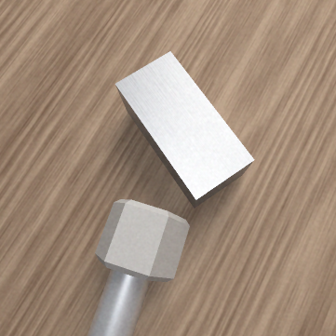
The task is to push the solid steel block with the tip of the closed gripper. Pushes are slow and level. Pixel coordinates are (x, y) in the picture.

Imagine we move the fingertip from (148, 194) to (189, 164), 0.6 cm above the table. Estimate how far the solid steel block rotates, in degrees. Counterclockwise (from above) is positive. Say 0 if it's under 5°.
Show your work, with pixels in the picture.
In the picture, it goes mostly right.
The center of mass is at (182, 132). Projected to the push's height, it's at (183, 139).
The push's line passes below the center of mass.
Pushing right, below the center of mass, turns it counterclockwise.
Answer: 22
